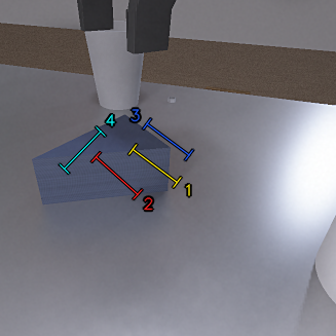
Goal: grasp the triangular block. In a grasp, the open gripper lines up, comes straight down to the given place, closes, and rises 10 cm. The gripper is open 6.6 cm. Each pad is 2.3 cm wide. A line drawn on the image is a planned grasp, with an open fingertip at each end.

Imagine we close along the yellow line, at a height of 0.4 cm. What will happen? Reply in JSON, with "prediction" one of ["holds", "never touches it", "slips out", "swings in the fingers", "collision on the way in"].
{"prediction": "collision on the way in"}
